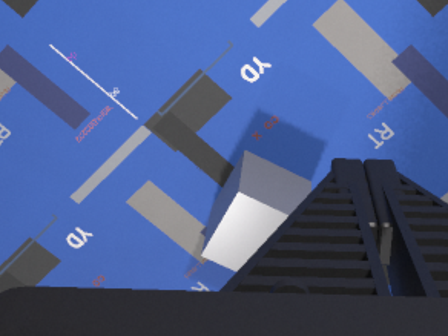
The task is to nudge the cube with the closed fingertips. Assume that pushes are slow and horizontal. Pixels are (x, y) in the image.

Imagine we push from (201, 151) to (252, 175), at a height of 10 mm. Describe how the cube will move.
It slides, and turns clockwise by about 40° (seen from above).
